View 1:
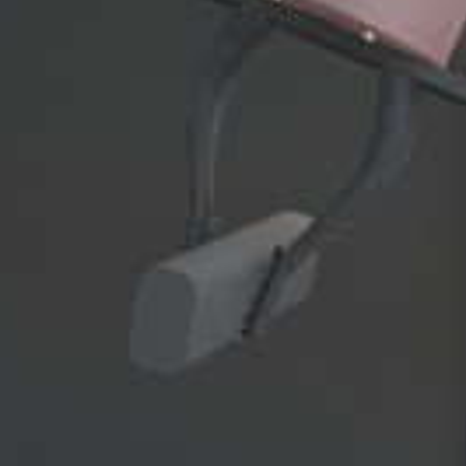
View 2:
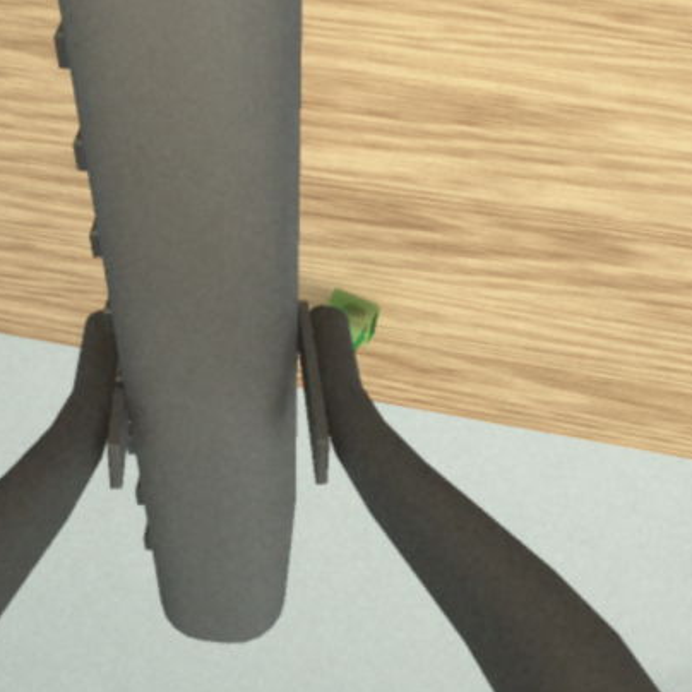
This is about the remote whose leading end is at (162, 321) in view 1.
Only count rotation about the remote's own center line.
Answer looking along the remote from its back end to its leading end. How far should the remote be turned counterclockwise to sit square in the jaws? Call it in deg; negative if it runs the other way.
9
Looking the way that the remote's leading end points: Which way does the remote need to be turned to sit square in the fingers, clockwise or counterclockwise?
Counterclockwise
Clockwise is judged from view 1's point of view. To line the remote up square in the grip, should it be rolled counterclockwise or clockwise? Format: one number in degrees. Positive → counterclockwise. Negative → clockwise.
-9
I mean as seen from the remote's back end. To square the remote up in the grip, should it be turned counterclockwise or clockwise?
Counterclockwise
